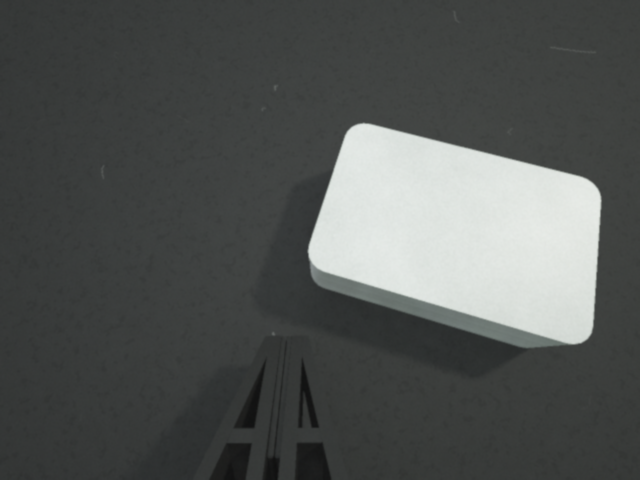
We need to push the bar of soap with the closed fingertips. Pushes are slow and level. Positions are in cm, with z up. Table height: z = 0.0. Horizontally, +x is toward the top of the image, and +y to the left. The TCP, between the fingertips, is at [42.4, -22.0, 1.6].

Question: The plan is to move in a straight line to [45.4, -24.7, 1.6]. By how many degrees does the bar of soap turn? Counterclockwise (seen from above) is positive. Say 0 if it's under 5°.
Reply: -14

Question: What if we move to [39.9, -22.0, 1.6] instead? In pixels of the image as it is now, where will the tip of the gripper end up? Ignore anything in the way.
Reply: [285, 450]
